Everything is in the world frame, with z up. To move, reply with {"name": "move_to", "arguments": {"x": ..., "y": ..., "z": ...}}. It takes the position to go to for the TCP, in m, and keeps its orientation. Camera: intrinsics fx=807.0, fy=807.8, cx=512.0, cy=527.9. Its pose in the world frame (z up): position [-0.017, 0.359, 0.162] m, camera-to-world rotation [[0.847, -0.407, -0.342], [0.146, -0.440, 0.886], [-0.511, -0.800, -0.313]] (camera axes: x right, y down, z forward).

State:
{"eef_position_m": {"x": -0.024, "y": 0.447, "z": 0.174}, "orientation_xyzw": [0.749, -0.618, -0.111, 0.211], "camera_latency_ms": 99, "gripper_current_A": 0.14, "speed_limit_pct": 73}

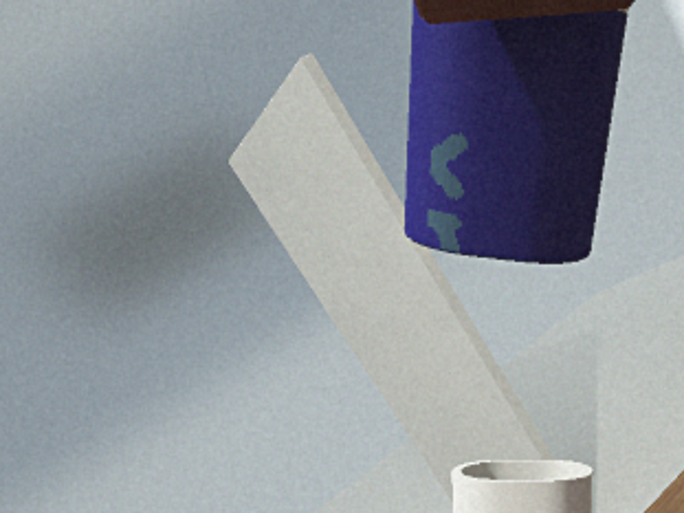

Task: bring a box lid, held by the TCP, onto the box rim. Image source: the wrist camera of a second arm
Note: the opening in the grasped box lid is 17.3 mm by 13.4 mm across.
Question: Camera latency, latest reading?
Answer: 99 ms
